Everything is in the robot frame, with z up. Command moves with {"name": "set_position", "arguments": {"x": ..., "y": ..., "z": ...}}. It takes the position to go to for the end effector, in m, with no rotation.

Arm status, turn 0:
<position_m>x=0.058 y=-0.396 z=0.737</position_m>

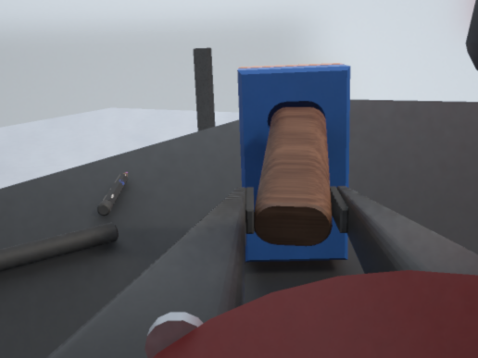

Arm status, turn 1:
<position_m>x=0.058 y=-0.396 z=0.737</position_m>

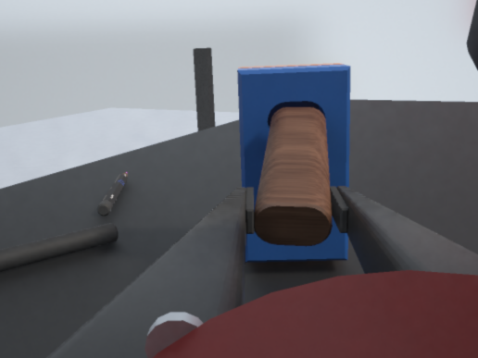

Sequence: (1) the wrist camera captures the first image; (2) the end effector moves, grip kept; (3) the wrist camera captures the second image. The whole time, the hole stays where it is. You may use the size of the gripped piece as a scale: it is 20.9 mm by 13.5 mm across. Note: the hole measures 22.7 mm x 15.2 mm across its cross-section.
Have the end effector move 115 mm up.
{"name": "set_position", "arguments": {"x": 0.058, "y": -0.396, "z": 0.852}}
